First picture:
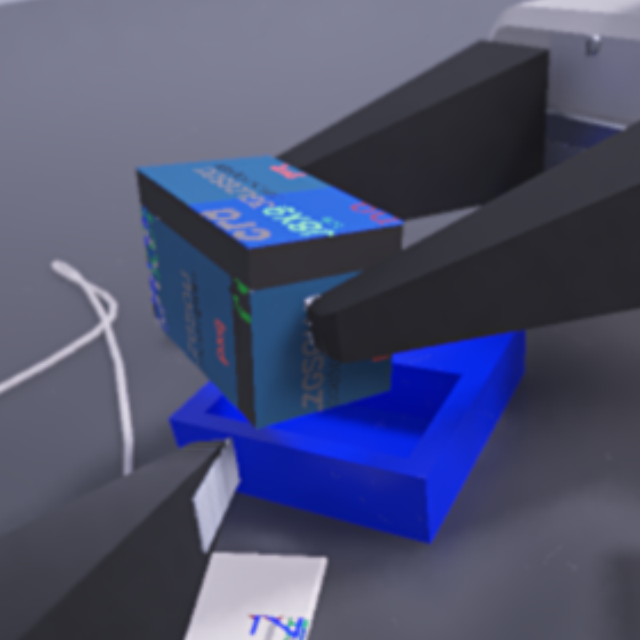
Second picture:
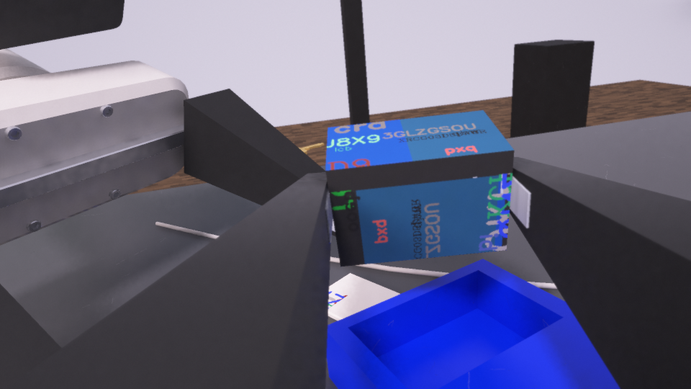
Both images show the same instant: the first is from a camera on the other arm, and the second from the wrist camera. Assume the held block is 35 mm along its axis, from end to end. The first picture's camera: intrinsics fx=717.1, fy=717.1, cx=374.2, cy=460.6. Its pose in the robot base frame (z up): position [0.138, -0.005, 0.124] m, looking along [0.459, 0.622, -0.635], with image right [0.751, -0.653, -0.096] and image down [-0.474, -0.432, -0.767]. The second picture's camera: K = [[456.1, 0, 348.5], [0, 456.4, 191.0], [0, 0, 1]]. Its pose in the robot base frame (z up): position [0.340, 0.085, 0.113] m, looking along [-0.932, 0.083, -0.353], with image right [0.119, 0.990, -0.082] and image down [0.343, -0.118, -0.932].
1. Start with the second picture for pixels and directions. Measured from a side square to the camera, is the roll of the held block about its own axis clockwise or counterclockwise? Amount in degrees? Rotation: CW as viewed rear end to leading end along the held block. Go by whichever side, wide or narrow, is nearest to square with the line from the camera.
Counterclockwise, 7°
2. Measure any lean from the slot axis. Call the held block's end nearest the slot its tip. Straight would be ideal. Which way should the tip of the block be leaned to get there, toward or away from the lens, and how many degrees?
Toward the lens, 10°
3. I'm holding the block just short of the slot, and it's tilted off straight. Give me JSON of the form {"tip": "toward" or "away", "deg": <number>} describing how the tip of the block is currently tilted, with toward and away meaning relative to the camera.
{"tip": "away", "deg": 10}
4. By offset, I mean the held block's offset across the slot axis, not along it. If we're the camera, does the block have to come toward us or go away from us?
toward us
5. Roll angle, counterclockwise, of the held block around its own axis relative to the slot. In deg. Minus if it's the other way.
-30
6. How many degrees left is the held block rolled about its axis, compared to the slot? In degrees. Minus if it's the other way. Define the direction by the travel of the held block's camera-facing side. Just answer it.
30
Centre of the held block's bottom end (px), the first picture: [265, 355]
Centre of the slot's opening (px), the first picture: [334, 393]
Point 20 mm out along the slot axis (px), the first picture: [323, 324]
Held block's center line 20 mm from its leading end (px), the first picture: [262, 266]
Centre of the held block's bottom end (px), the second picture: [415, 230]
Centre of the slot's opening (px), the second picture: [454, 322]
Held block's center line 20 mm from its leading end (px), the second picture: [413, 179]
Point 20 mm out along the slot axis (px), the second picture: [454, 267]
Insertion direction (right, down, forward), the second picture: [0.08, 0.93, 0.35]
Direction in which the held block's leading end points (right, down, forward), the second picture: [0.11, 0.86, 0.50]
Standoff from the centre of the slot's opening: 23.7 mm
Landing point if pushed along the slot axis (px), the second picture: [417, 290]
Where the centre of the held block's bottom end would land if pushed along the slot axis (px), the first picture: [284, 440]
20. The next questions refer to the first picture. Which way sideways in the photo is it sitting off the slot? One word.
left
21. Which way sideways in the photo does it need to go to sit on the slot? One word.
right
